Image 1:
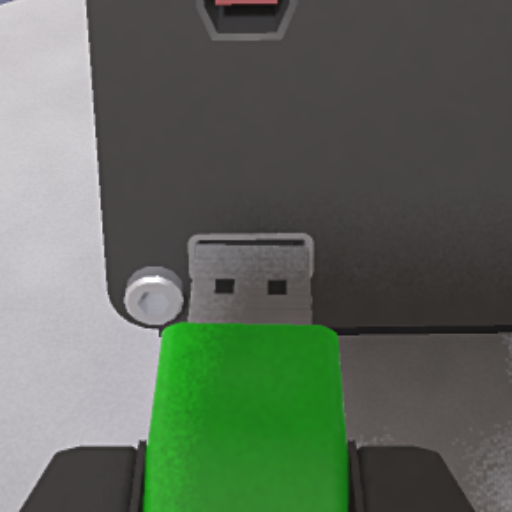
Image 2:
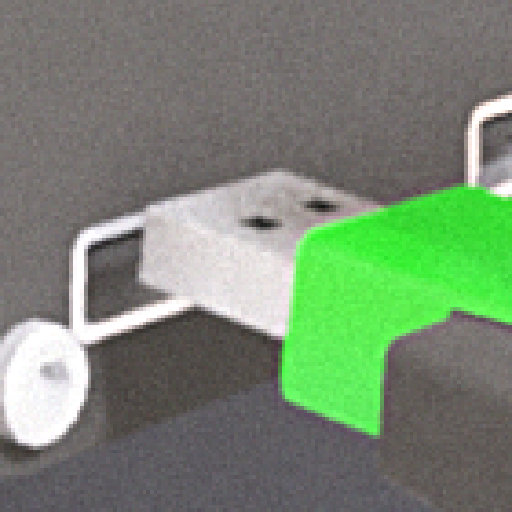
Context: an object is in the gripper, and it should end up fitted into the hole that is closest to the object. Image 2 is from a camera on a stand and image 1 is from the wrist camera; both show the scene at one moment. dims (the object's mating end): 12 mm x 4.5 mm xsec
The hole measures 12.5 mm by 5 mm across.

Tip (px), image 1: (252, 259)
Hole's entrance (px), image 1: (250, 257)
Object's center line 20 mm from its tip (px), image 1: (247, 441)
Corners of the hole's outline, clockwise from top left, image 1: (194, 240), (306, 238), (306, 275), (196, 277)
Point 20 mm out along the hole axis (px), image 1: (251, 413)
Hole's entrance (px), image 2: (153, 263)
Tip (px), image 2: (209, 224)
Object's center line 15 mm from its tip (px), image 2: (419, 303)
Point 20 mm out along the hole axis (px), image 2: (437, 336)
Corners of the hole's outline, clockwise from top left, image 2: (83, 244), (222, 200), (220, 282), (81, 329)
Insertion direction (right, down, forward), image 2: [-0.78, -0.11, 0.62]
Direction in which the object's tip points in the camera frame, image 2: [-0.76, -0.20, 0.62]
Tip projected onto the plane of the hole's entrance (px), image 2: (156, 211)
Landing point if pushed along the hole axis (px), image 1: (251, 234)
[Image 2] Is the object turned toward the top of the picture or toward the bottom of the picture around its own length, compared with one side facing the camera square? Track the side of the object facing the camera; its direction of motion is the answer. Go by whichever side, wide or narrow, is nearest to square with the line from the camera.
Down
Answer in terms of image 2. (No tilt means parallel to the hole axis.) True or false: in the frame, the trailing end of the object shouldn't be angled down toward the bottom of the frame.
True
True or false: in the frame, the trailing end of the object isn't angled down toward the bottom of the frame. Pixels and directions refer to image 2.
False
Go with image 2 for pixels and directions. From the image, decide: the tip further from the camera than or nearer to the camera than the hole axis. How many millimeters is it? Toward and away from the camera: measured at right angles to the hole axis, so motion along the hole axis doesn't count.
Nearer, 1 mm
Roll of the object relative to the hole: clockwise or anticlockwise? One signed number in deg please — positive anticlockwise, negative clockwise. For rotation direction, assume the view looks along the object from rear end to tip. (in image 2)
-1
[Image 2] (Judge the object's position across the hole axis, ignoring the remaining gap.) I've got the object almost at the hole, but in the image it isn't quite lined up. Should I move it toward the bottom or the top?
bottom
